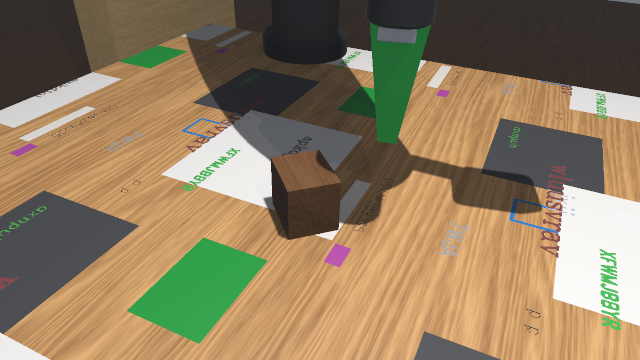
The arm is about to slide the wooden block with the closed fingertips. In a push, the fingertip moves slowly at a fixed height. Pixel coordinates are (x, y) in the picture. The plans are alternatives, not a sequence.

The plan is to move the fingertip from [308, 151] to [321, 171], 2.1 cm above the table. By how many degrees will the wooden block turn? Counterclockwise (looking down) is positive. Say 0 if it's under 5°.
-26

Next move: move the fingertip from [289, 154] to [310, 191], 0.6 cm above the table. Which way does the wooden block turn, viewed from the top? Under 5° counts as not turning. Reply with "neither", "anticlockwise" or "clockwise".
clockwise

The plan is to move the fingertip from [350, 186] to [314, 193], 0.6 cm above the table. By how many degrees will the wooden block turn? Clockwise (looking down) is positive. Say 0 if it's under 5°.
-26

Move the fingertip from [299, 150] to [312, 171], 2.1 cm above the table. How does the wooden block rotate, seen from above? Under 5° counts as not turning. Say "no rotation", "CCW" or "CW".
CW

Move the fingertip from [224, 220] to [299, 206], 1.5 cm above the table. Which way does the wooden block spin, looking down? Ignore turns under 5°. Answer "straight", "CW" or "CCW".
CCW

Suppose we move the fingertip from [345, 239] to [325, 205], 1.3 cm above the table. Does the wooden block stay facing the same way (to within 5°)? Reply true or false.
false

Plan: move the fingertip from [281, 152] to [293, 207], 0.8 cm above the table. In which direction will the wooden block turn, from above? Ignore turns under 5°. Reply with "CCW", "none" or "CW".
CCW

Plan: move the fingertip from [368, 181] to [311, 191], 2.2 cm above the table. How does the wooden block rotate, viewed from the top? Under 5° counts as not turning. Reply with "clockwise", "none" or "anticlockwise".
clockwise

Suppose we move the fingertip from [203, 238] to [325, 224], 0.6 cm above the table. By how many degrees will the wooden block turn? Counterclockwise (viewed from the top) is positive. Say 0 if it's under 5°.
57

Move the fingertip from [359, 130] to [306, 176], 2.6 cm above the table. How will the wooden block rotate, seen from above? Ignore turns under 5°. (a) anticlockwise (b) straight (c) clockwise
a
